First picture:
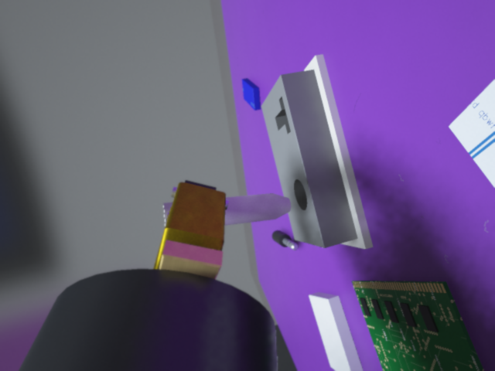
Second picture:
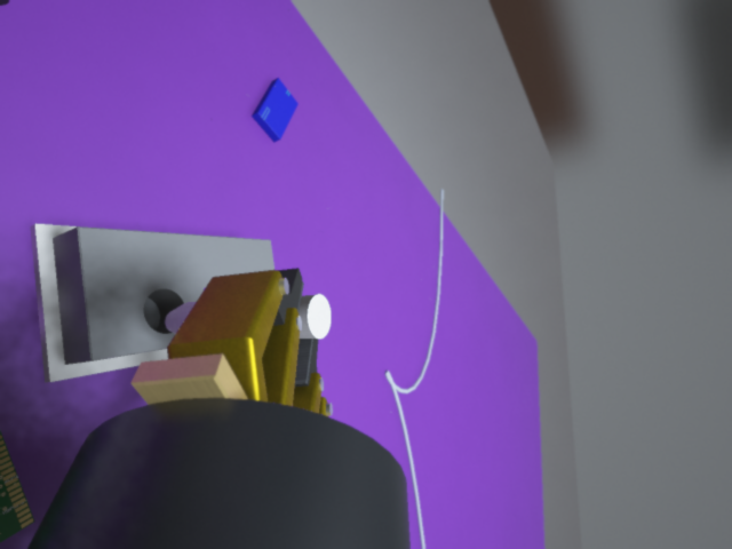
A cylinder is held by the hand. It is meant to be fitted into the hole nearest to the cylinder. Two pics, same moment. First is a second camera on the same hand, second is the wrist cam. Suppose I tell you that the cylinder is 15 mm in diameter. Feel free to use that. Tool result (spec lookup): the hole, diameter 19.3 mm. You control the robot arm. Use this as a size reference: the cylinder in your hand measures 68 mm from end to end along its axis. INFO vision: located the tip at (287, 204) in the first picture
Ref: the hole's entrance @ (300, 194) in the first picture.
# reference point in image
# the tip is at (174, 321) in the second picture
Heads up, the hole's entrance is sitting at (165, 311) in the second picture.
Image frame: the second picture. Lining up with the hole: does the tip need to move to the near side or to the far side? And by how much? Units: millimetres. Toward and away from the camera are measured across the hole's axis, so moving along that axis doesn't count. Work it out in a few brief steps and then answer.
The second picture: tip at (174, 321), hole at (165, 311)
The first picture: tip at (287, 204), hole at (300, 194)
Let g be the gap along the axis, d the offset away from the second picture's camera, and s the offset downward in the second picture
s ≈ 4.9 mm
In the second picture it looks 2.2 mm out along the axis: 0.54 g + 0.84 d - 0.02 s = 2.2
In the first picture it looks 8.2 mm out along the axis: 0.94 g + 0.02 d - 0.34 s = 8.2
Solving: g = 10.6 mm, d = -4.1 mm
Answer: 4.1 mm to the far side
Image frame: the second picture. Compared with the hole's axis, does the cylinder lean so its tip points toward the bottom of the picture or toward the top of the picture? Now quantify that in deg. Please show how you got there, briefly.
Tip at (174, 321)
50 mm back along its center line: (275, 318)
If it were straight, that would be at (260, 304)
The difference has a component of 16.5 px toward the bottom of the picture
At about 2.84 px/mm, that's 16.5 / 2.84 = 5.8 mm
Its back end leans asin(5.8 / 50) = 7° that way, so its tip points toward the top of the picture
Answer: 7 degrees up
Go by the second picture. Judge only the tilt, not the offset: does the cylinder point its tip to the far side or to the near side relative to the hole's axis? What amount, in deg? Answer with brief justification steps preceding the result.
If it were straight, the cylinder would be seen about 34° from end-on
It's seen about 42° from end-on
Its back end leans 42 - 34 = 8° to the far side, so its tip points to the near side
Answer: 8 degrees to the near side
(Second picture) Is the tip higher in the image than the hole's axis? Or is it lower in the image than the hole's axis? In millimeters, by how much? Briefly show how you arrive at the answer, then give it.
Tip at (174, 321), hole at (165, 311)
Gap along the axis ≈ 10.6 mm
Pushed straight in, it lands at (158, 324)
Its miss has a component of 11.6 px toward the bottom of the picture
Scale that way ≈ 2.38 px/mm
Offset = 11.6 / 2.38 = 4.9 mm
Answer: 4.9 mm lower
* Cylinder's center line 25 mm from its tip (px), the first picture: (246, 209)
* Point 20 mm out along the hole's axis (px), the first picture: (268, 202)
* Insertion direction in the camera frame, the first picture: [0.95, -0.23, 0.20]
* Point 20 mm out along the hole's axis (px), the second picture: (194, 304)
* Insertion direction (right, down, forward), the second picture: [-0.83, 0.17, 0.53]
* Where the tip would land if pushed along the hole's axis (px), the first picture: (304, 200)
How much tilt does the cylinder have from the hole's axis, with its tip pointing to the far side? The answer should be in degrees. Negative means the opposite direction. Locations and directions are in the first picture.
6
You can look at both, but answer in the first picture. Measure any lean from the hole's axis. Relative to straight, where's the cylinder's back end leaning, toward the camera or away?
It's leaning toward the camera.
